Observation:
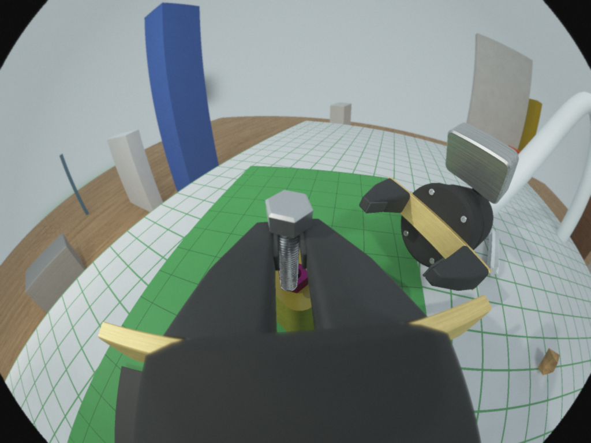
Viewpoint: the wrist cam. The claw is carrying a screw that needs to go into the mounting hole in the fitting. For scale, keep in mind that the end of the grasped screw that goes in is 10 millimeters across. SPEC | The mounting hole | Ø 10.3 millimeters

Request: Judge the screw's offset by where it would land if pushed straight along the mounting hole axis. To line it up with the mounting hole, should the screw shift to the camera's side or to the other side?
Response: the other side

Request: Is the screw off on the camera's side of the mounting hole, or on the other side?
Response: the camera's side

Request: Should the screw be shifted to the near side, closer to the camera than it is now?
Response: No

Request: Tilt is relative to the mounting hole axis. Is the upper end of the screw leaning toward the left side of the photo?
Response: No

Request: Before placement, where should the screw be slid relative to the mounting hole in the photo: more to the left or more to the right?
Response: It should be slid more to the right.

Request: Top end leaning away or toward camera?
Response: toward
